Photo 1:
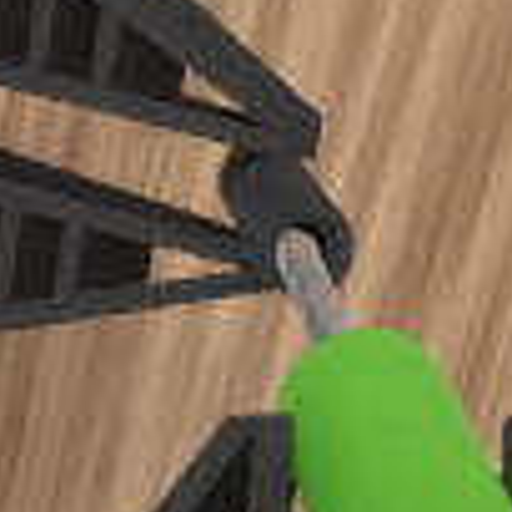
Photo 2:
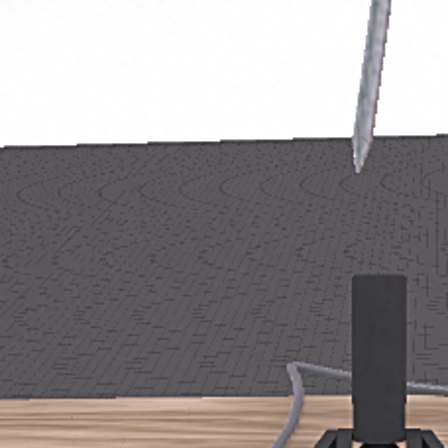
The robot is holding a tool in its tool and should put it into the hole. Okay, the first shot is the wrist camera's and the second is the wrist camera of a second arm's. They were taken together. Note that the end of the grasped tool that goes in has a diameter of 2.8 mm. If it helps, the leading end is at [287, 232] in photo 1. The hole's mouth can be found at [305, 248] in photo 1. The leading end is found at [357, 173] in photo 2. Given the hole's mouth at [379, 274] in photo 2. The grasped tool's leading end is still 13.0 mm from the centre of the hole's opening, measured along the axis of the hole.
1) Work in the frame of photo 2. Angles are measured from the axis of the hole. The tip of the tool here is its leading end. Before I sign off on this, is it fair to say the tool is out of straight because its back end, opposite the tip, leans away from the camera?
Yes

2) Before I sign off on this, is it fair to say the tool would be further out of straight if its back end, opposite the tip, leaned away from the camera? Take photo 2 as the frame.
Yes

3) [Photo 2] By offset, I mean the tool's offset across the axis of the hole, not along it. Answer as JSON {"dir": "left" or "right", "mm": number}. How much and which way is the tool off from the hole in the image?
{"dir": "left", "mm": 3}

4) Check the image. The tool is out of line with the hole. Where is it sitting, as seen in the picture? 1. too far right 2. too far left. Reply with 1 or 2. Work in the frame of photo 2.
2

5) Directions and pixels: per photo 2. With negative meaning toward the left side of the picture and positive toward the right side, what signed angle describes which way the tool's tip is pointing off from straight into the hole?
-8°

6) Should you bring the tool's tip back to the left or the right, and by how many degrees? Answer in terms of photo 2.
The right, 8°

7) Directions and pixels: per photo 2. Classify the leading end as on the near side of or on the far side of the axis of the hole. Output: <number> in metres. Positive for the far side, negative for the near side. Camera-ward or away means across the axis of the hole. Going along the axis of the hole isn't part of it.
-0.003

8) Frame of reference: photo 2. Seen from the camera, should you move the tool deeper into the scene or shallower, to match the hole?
Deeper
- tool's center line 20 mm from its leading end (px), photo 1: [330, 332]
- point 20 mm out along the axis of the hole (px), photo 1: [338, 299]
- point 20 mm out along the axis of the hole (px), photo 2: [379, 122]
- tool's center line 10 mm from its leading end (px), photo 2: [368, 95]
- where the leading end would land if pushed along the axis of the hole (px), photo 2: [358, 273]
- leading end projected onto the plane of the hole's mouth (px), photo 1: [268, 203]

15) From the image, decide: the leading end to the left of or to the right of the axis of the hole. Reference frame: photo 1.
left
